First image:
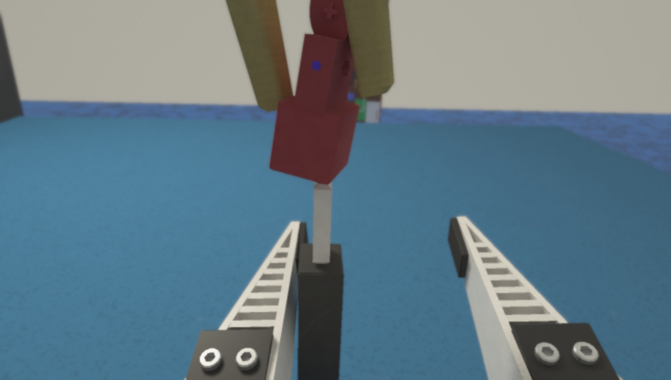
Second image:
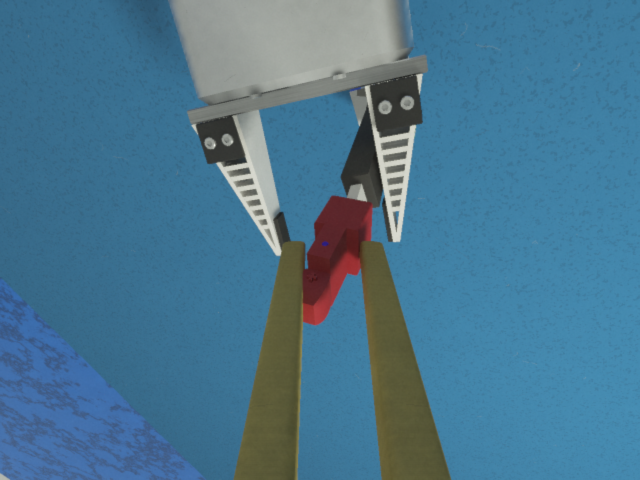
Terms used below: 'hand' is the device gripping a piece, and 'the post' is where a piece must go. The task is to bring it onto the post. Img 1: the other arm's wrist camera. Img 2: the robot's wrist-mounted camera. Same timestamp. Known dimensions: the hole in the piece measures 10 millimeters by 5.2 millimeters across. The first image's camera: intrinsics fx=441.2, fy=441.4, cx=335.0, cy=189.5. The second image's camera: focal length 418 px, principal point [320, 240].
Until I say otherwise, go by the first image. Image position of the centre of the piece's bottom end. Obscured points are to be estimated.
[310, 166]

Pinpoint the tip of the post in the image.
[322, 179]

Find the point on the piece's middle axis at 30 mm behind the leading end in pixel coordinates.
[334, 35]

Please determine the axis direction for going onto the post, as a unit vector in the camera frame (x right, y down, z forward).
[-0.03, 0.93, 0.37]

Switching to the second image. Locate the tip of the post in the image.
[350, 226]

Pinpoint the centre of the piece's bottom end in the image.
[351, 221]

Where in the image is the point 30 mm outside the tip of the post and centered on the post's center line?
[333, 283]

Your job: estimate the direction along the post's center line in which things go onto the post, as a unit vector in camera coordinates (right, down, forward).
[0.23, -0.61, 0.76]

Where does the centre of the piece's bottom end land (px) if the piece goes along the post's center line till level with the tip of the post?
[354, 212]

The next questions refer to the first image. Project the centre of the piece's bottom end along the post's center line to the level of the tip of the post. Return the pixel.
[310, 186]

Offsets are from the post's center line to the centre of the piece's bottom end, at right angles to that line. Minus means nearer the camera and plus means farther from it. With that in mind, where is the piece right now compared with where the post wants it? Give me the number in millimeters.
-5 mm

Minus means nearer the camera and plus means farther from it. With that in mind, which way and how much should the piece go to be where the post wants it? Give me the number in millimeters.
+5 mm

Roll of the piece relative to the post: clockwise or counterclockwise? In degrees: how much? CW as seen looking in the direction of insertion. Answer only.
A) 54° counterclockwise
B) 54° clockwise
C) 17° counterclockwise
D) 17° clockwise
D

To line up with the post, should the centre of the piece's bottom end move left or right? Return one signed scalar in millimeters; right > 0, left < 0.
3

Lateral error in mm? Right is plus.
-3 mm

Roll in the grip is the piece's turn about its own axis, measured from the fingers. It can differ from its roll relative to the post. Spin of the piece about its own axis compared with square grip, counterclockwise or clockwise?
counterclockwise

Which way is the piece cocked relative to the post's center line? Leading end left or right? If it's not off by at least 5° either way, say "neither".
left

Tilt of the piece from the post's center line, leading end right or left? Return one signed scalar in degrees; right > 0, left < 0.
-9

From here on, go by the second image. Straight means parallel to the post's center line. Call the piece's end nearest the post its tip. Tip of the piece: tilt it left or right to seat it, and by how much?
Left by 8°
